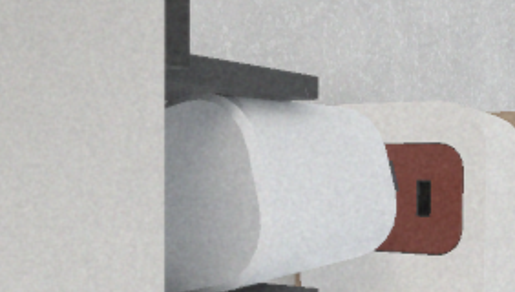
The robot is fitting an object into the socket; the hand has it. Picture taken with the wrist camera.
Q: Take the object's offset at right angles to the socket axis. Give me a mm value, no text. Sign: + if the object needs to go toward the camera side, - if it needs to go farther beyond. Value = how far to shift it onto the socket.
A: -3
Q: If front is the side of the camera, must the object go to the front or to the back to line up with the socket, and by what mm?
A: To the back, 3 mm.
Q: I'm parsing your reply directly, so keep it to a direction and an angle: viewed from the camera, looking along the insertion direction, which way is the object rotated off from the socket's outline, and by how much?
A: counterclockwise 13.9°
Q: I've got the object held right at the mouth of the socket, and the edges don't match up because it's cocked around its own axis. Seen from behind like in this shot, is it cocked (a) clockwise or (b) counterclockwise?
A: b
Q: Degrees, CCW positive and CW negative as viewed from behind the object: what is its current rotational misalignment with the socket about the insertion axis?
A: 13.9°
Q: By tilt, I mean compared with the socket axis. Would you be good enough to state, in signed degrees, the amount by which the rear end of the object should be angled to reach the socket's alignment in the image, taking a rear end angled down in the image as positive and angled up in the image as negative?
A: -3.6°
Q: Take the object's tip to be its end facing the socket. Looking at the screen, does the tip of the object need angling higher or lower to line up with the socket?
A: Lower
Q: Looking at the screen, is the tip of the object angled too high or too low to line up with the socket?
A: Too high
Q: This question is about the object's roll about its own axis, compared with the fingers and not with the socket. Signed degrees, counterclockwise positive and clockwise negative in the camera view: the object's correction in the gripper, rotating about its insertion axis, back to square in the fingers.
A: -13.9°
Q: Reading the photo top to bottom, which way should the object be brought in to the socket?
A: Toward the bottom
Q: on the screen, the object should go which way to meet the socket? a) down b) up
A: a
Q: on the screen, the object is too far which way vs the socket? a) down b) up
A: b
